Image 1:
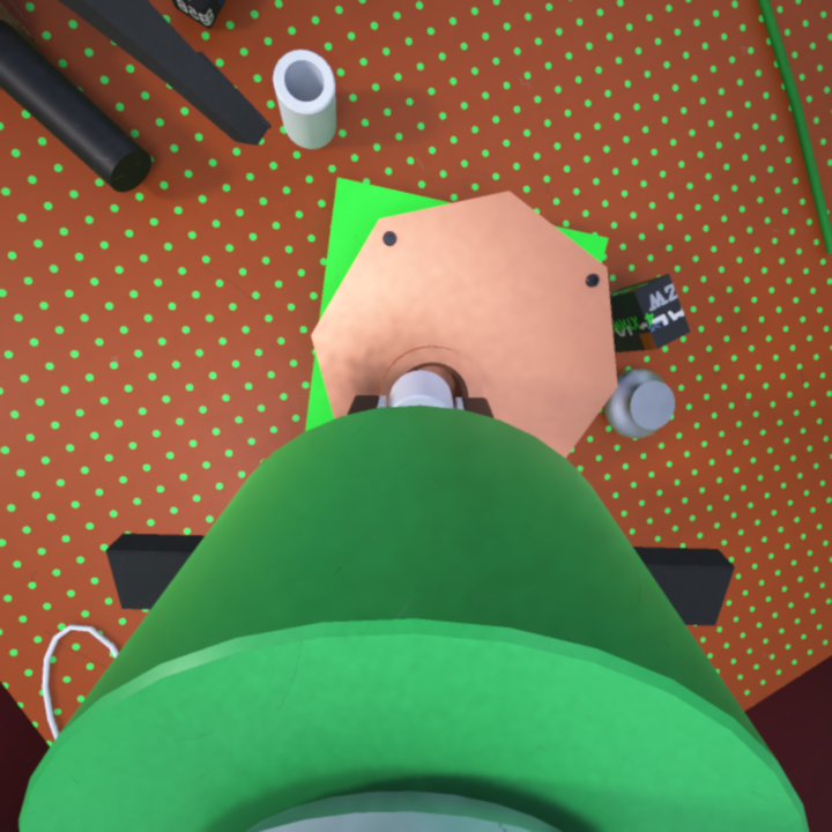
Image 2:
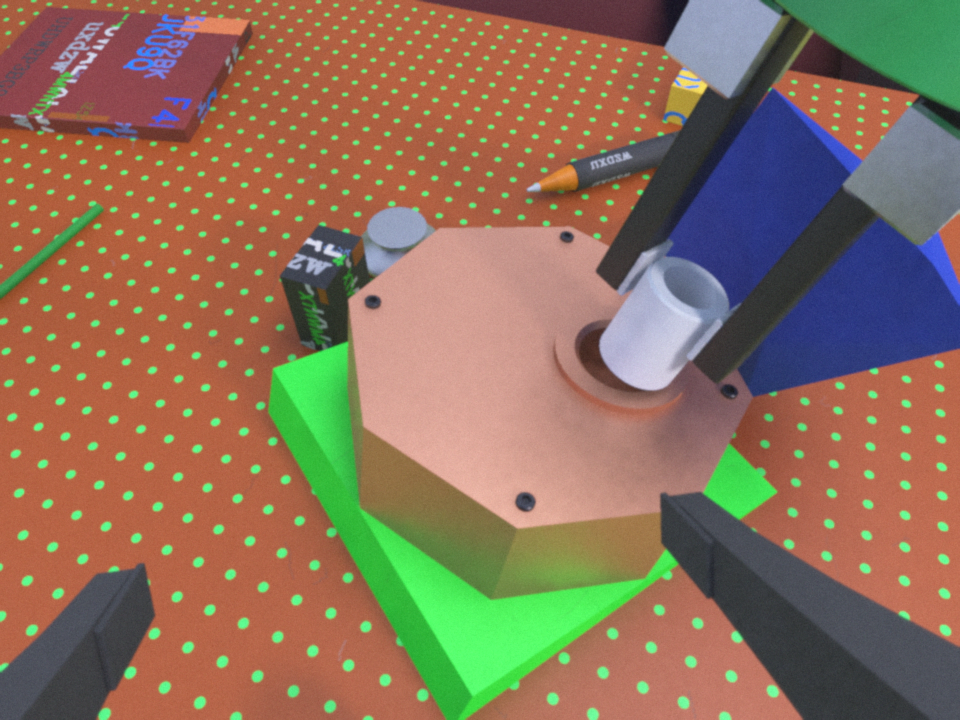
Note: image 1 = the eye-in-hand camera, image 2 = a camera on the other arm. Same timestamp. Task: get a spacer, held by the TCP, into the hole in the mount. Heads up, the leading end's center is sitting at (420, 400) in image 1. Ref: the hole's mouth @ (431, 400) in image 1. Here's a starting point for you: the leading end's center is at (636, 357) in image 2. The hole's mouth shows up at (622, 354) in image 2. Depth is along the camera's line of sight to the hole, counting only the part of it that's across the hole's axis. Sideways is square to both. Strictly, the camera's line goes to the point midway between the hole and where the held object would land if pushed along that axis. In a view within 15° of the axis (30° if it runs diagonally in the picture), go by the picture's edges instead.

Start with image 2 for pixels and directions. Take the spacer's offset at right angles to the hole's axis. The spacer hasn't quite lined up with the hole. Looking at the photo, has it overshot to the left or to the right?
It has overshot to the right.
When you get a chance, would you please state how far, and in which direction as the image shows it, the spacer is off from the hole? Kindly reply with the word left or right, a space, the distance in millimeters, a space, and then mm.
right 4 mm
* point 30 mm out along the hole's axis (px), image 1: (445, 419)
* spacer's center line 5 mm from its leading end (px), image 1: (420, 404)
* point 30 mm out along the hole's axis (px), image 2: (653, 283)
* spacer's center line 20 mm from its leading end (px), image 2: (669, 314)
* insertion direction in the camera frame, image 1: [-0.12, -0.26, 0.96]
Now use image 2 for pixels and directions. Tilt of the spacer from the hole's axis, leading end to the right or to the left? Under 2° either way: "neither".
left
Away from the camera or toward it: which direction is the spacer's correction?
Away from the camera.
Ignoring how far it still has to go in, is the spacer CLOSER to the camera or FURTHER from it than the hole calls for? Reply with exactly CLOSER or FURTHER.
CLOSER
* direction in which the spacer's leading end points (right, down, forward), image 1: [0.02, -0.36, 0.93]
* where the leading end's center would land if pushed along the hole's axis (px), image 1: (419, 398)
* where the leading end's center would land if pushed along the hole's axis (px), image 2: (633, 364)
